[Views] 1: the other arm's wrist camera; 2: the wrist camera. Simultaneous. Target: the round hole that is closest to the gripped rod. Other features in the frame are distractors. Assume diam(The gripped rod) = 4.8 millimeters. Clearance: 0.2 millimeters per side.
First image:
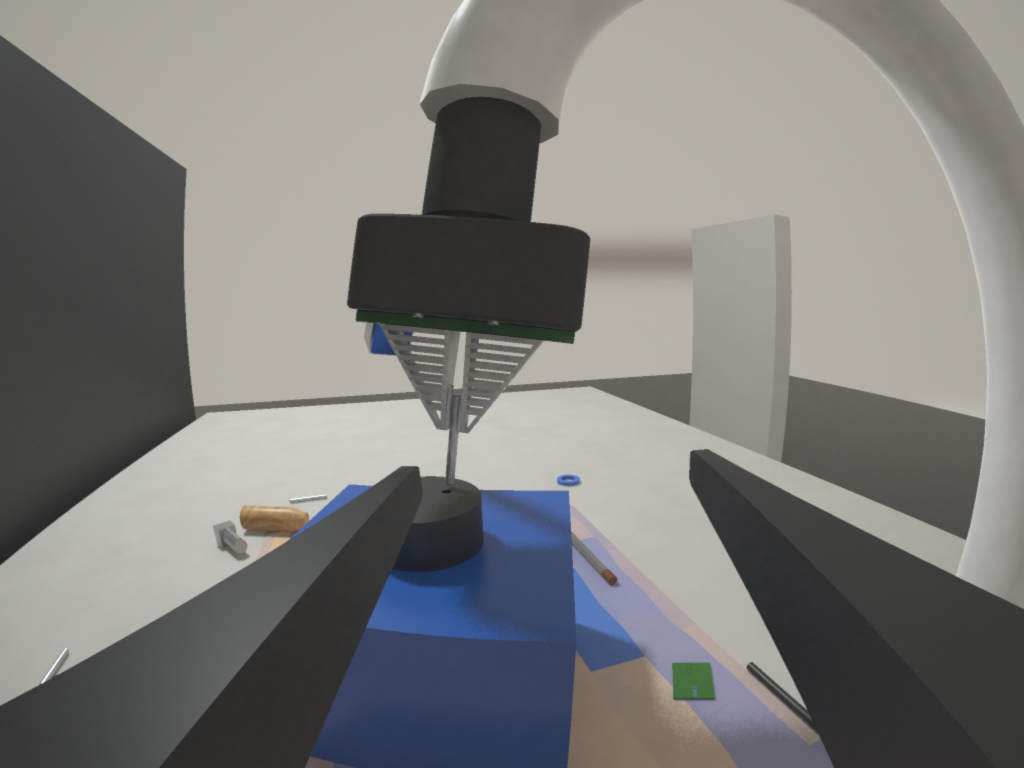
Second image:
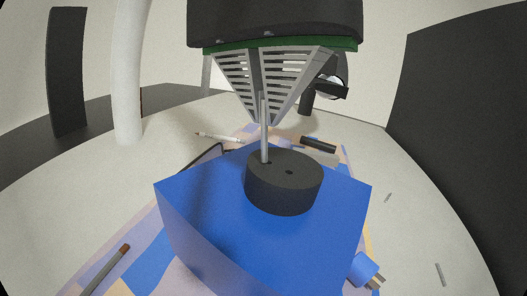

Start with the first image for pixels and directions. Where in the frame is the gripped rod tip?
x=449, y=484

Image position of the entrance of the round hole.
x=446, y=491

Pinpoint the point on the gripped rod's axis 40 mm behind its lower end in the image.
x=456, y=406

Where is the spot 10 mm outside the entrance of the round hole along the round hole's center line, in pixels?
x=445, y=472

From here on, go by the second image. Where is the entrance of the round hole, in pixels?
x=268, y=162

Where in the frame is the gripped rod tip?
x=264, y=162

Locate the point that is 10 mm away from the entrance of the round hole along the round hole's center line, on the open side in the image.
x=270, y=150

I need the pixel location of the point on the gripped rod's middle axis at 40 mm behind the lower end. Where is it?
x=264, y=106

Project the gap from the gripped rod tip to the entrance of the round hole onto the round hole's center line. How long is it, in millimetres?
2 mm

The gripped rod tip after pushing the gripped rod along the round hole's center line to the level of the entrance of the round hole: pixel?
x=264, y=164

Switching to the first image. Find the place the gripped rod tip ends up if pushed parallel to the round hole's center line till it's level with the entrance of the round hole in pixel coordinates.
x=449, y=488

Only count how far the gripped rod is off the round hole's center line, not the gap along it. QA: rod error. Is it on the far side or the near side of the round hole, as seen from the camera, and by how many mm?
Far side, 5 mm

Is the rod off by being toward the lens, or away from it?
Away from the lens, 5 mm.

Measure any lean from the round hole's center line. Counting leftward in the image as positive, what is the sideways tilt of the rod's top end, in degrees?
-8°

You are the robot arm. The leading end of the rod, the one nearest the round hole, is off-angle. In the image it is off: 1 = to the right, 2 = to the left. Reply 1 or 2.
2

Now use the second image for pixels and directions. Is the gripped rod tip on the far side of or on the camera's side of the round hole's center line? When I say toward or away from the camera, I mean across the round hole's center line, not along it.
camera's side

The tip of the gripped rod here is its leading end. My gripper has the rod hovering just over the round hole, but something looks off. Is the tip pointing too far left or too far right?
Too far right.
